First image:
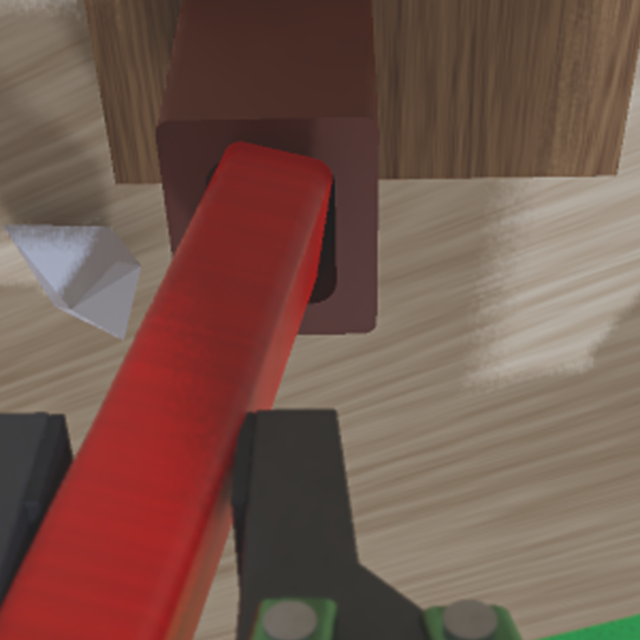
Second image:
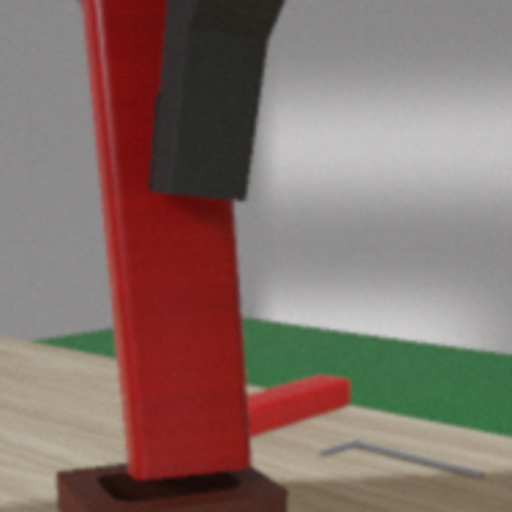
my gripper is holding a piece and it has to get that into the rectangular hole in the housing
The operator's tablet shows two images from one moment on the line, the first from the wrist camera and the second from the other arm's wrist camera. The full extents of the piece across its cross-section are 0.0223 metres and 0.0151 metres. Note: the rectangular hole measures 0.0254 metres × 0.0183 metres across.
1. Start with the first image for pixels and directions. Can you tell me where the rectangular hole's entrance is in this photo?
[273, 235]
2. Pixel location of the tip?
[272, 218]
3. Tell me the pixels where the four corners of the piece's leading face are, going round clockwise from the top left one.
[226, 138], [334, 163], [314, 290], [215, 267]
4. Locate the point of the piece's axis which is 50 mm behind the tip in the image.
[170, 466]
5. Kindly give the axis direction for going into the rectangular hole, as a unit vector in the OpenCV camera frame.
[0.00, -0.71, 0.71]
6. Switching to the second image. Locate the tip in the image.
[189, 469]
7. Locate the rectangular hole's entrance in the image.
[168, 481]
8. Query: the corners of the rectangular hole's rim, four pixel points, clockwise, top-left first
[91, 476], [212, 461], [248, 486], [118, 504]
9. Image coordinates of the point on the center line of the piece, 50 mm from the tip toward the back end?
[165, 192]
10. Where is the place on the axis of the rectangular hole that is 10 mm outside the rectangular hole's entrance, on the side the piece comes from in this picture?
[167, 430]
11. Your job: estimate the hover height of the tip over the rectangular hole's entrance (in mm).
1.9 mm
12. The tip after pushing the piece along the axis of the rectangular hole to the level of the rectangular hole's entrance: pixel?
[189, 479]
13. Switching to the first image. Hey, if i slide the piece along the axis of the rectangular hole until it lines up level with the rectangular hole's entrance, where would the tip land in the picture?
[272, 210]
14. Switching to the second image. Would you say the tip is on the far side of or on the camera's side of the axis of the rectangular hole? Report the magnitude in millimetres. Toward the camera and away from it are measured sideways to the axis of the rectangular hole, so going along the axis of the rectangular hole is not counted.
Far side, 1.3 mm
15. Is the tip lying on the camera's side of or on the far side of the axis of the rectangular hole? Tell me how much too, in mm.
Far side, 1.3 mm
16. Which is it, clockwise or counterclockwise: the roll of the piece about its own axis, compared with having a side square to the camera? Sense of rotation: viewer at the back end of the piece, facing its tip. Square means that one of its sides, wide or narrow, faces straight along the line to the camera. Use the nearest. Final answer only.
Counterclockwise
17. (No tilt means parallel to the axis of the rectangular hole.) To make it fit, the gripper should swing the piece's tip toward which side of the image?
Left
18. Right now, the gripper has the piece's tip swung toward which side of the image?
Right
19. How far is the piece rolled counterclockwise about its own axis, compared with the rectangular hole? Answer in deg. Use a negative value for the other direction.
-9
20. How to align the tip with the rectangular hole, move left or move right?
Left
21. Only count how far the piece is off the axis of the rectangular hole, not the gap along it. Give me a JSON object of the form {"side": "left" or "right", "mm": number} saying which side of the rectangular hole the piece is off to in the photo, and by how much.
{"side": "right", "mm": 4.1}
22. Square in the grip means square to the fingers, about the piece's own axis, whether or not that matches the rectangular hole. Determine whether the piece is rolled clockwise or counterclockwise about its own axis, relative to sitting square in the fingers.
Clockwise
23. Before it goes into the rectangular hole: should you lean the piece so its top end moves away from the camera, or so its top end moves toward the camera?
toward
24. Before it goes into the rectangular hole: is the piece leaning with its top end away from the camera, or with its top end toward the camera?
away
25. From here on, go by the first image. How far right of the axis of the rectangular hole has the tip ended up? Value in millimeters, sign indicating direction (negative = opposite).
-0.3
